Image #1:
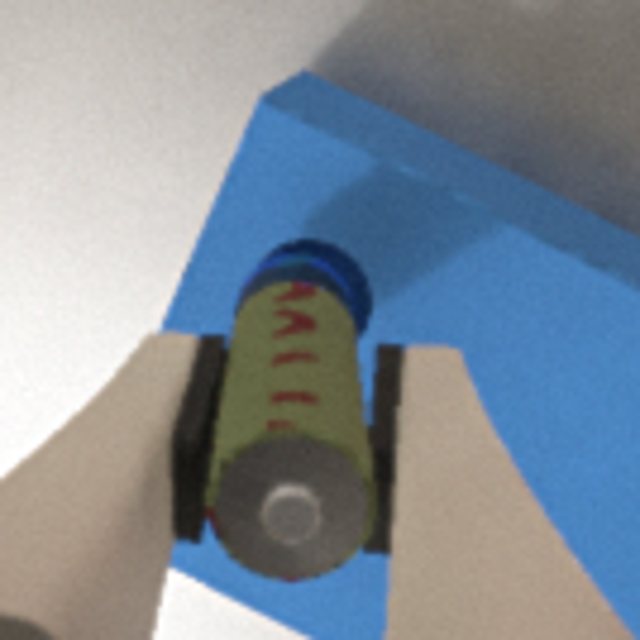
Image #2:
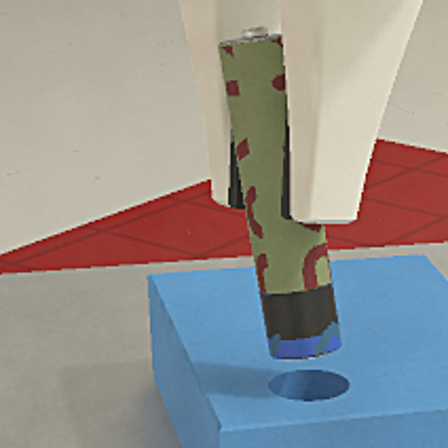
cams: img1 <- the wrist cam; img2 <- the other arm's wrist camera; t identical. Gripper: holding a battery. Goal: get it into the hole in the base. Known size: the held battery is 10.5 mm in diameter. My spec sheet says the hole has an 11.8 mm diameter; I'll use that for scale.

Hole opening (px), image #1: (309, 300)
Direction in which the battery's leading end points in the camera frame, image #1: [-0.01, -0.32, 0.95]
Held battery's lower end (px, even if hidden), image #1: (293, 310)
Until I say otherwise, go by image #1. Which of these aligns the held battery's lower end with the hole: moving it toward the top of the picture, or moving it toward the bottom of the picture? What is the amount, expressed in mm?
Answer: 0.6 mm down
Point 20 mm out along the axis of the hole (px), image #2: (307, 253)
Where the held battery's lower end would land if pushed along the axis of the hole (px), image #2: (306, 386)
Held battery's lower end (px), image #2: (306, 351)
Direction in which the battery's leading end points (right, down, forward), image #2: [0.12, 0.94, 0.33]
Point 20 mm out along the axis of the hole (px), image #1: (256, 368)
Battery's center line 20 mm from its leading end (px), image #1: (292, 382)
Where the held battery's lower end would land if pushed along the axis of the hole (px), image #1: (306, 293)
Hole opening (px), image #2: (309, 384)
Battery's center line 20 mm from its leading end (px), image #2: (284, 213)
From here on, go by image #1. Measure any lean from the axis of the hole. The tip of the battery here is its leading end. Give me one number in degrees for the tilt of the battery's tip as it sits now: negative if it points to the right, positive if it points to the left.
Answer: +13°
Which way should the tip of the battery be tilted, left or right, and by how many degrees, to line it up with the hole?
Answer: Right, 13 degrees
